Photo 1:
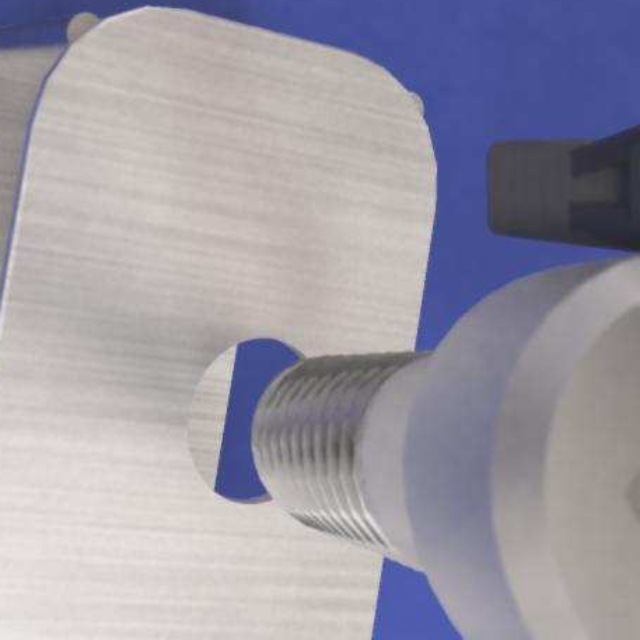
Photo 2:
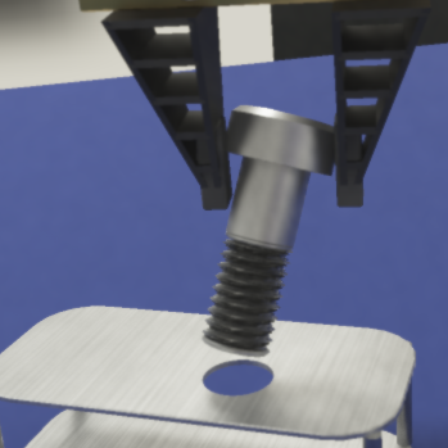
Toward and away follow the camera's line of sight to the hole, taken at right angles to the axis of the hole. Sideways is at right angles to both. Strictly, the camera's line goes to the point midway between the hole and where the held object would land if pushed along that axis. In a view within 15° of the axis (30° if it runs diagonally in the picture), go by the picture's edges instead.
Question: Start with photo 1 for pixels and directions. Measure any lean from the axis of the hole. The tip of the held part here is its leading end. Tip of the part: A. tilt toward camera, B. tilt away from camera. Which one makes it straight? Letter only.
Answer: A
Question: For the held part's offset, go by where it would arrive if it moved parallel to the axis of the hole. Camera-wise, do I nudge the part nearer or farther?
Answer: nearer
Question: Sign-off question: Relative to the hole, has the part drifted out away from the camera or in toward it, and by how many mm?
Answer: Out away from the camera, 1.9 mm
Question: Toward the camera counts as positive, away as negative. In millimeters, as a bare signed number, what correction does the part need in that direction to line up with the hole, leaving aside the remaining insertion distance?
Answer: 1.9
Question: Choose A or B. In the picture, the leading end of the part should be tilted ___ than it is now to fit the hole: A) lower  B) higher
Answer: B
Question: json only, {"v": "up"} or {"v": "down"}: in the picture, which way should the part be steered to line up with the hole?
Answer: {"v": "down"}
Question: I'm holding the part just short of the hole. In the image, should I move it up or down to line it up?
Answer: down
